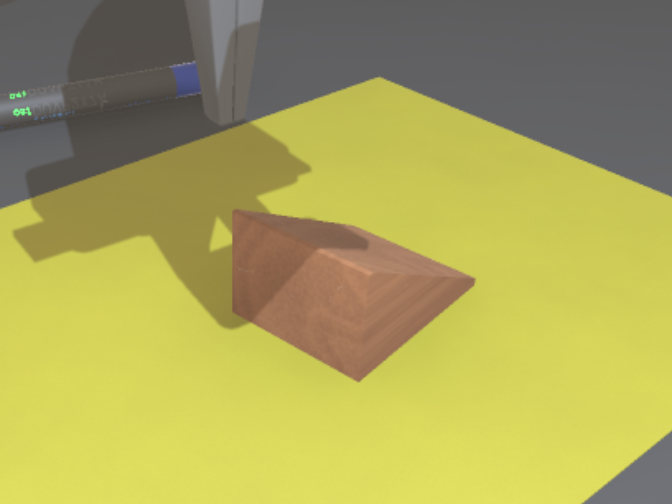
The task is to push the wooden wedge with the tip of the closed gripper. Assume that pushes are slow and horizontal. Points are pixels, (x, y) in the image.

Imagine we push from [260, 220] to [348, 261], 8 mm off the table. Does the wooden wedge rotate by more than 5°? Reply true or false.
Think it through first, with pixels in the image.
In the image, it goes mostly right.
The center of mass is at [340, 278]. Projected to the push's height, it's at [339, 292].
The push's line passes above the center of mass.
Pushing right, above the center of mass, turns it clockwise.
Answer: true
